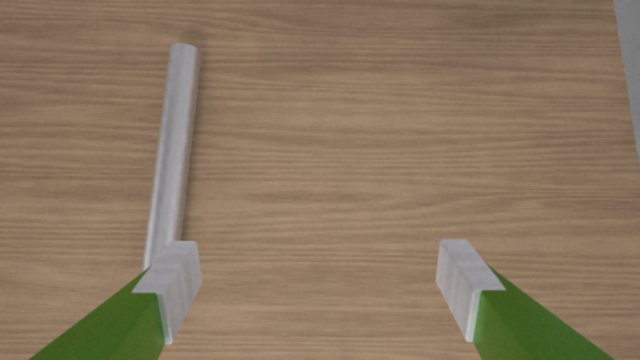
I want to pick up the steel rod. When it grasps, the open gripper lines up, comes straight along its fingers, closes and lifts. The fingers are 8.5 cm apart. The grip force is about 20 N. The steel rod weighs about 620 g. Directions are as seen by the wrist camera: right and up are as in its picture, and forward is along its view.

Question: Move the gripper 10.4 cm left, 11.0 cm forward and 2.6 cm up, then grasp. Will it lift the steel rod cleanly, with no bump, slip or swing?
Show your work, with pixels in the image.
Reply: Open fingertips: [95, 185] and [225, 184]
Their height above the table: 2.5 cm
Way in: clear.
The fingers overlap it by 0.1 cm from their tips.
They meet a corner or a slope.
That's too steep for friction to hold.
Answer: No.
